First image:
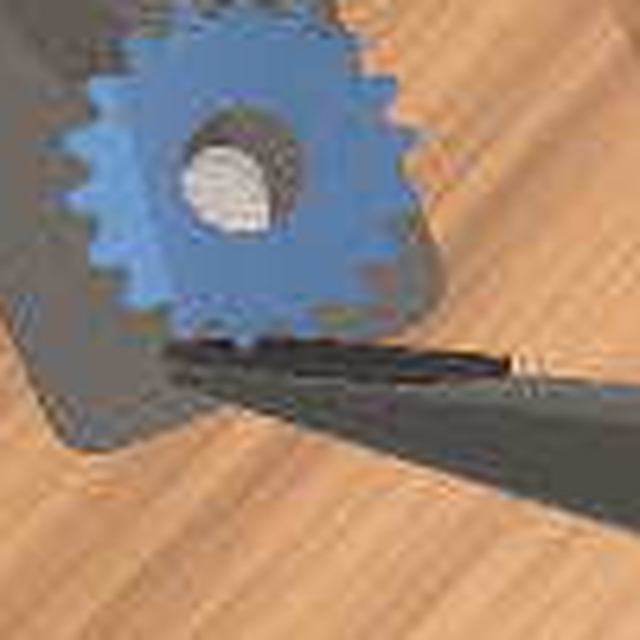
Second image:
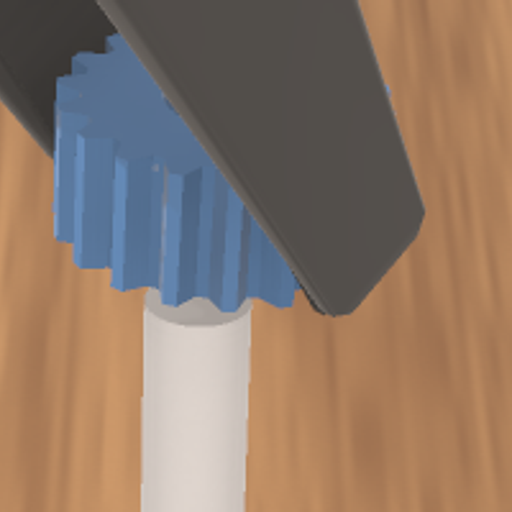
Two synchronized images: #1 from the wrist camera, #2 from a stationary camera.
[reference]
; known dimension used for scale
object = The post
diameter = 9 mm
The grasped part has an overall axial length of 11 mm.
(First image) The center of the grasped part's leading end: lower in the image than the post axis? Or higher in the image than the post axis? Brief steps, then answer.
Leading end at (243, 169), post at (216, 219)
Gap along the axis ≈ 9.6 mm
Pushed straight on, it lands at (243, 165)
Its miss has a component of 54.2 px up in the image
Scale that way ≈ 11.87 px/mm
Offset = 54.2 / 11.87 = 4.6 mm
Final answer: Higher
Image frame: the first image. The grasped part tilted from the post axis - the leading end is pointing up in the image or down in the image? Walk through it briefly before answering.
Leading end at (243, 169)
10 mm back along its center line: (243, 169)
If it were straight, that would be at (243, 174)
The difference has a component of 5.1 px up in the image
At about 13.23 px/mm, that's 5.1 / 13.23 = 0.4 mm
Its back end leans asin(0.4 / 10) = 2° that way, so its leading end points down in the image
Final answer: Down
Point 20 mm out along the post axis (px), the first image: (213, 235)
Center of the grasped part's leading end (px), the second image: (218, 225)
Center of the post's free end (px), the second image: (197, 300)
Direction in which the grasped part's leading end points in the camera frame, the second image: [-0.07, 0.79, 0.61]
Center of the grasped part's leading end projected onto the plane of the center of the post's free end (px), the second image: (215, 330)
